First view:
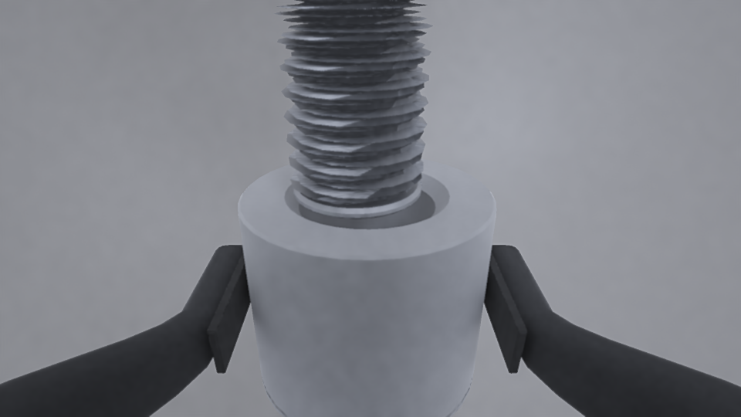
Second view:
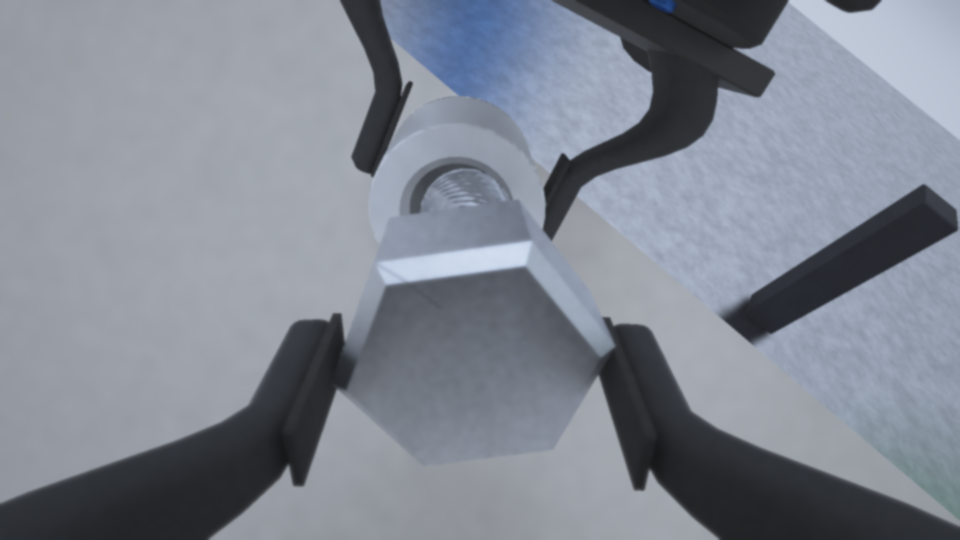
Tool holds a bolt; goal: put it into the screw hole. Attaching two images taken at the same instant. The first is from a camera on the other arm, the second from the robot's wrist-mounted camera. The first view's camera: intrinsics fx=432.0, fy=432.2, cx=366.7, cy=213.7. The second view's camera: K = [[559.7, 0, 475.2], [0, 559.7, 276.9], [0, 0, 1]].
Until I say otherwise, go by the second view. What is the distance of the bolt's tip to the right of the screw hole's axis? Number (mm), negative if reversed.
2.0
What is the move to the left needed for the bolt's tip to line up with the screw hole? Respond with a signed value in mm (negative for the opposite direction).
2.0
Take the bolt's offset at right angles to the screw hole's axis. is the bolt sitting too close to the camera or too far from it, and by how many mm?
too close to the camera, 1.1 mm
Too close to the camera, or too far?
Too close.
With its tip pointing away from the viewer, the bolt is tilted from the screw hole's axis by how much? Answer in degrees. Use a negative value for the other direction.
1.7
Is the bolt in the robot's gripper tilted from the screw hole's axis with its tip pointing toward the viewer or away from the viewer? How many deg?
away, 1.7 degrees
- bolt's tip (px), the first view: (357, 191)
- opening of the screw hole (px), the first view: (367, 191)
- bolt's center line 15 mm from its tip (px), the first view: (355, 90)
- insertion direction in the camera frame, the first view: [0.00, 0.90, 0.43]
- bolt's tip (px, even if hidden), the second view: (466, 210)
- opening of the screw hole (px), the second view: (457, 213)
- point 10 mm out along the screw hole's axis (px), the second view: (455, 230)
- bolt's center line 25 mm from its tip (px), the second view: (467, 256)
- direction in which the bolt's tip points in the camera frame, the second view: [-0.03, -0.44, 0.90]
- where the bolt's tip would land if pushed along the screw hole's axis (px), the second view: (466, 209)
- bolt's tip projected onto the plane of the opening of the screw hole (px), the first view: (357, 196)
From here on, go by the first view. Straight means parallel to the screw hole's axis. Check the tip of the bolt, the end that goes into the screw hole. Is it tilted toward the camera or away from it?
Away from it
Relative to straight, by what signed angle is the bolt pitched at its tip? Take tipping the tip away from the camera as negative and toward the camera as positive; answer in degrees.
-2.0°
